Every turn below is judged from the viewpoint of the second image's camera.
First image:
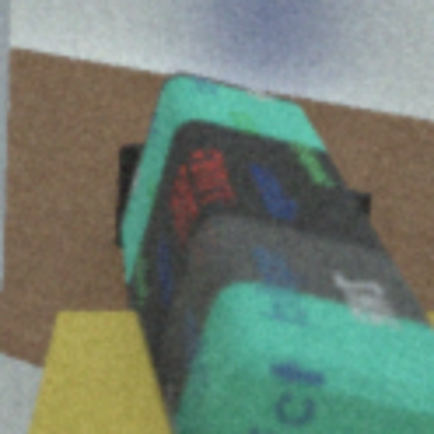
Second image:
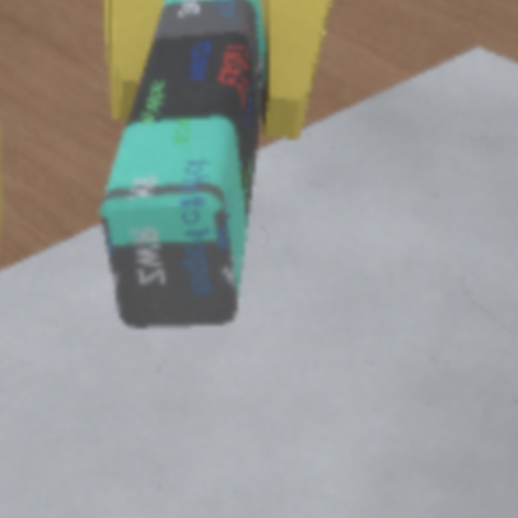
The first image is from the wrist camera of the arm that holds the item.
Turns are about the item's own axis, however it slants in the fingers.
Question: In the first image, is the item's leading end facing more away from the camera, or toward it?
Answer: away

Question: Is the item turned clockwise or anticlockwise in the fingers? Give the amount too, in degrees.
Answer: anticlockwise, 14°

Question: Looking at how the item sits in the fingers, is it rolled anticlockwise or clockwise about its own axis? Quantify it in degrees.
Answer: anticlockwise, 14°
